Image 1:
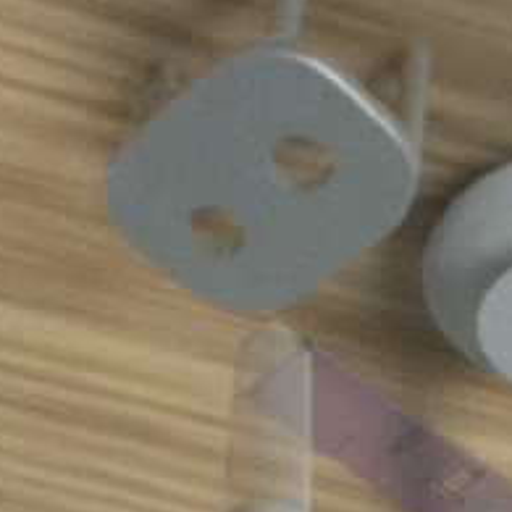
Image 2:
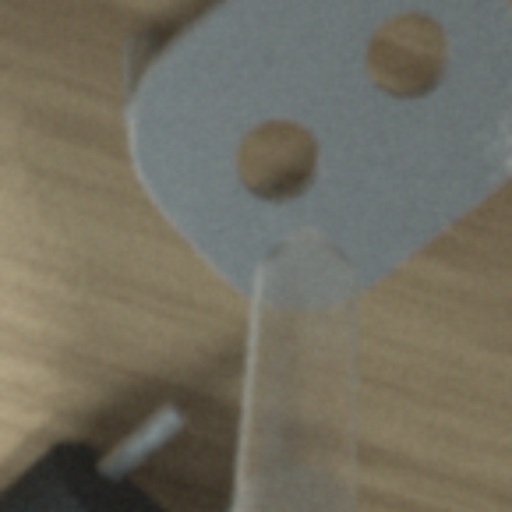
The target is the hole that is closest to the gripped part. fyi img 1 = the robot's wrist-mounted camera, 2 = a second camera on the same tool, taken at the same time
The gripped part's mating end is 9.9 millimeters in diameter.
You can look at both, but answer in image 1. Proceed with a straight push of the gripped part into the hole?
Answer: No. Tilt the gripped part's back end 4 degrees left and 12 degrees away from the camera, pivoting on its leading end. Shift the gripped part 1.0 mm left and 2.8 mm towards the camera. Then slide it straight in.
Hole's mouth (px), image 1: (299, 164)
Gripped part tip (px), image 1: (274, 328)
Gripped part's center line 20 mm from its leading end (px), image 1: (270, 408)
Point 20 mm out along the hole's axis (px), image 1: (284, 242)
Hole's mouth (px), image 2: (278, 161)
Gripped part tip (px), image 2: (307, 237)
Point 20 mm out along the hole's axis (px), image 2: (294, 214)
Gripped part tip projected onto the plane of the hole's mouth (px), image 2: (277, 137)
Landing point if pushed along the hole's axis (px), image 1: (303, 180)
